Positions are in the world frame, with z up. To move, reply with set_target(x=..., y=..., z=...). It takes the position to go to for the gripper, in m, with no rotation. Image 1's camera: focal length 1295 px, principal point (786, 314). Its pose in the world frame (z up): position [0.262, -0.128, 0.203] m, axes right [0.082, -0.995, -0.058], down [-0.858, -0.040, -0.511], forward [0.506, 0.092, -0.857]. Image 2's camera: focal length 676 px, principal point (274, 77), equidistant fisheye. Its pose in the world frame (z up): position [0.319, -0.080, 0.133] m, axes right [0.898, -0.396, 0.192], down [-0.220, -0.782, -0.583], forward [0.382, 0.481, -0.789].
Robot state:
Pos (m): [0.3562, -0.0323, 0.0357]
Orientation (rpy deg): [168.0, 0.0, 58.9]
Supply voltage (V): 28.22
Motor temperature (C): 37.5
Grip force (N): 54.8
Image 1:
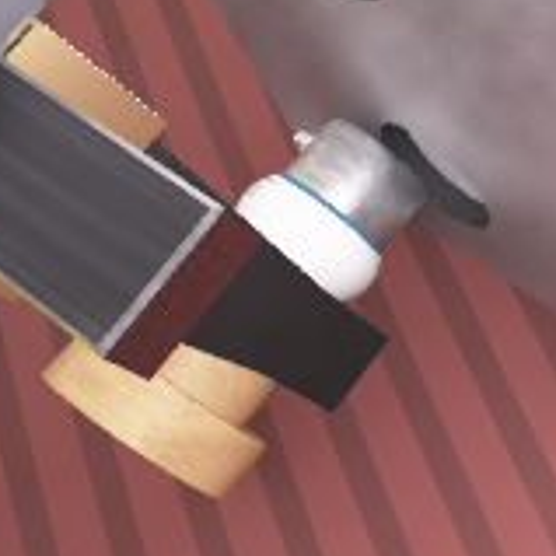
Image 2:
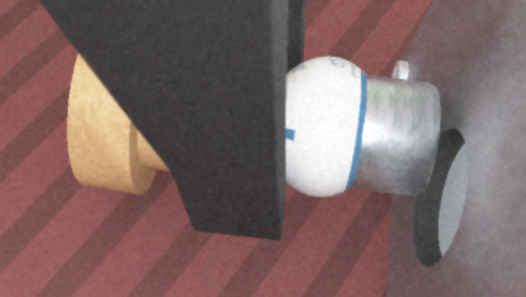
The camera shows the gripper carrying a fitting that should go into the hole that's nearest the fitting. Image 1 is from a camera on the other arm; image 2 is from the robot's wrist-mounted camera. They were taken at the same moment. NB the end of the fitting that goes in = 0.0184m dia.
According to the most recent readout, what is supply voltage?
28.22 V
